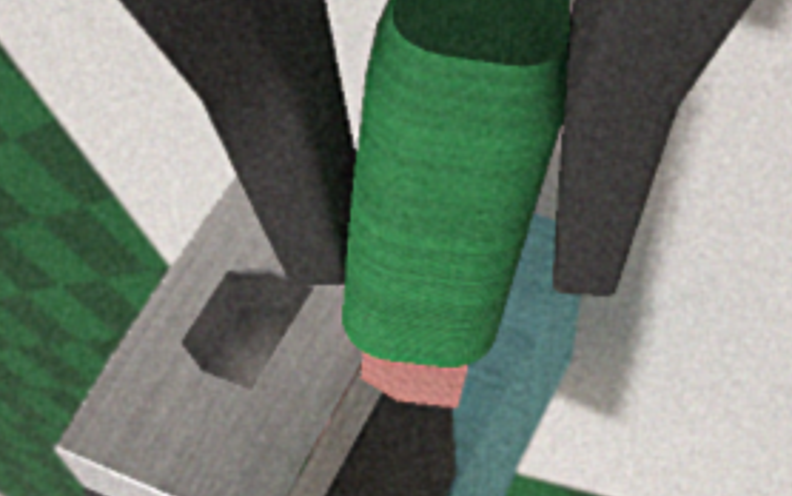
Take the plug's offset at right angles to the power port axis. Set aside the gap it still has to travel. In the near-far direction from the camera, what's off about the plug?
It's too near the camera.
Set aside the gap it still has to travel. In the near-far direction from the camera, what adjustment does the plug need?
Move it farther from the camera.
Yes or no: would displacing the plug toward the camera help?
No
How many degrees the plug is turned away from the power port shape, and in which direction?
21° counterclockwise
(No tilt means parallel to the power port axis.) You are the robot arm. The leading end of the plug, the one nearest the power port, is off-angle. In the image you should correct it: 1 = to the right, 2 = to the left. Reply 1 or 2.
1
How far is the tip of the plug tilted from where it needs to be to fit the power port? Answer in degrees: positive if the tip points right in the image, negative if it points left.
-9°
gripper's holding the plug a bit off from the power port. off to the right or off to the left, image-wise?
to the right
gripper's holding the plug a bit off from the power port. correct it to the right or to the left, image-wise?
to the left
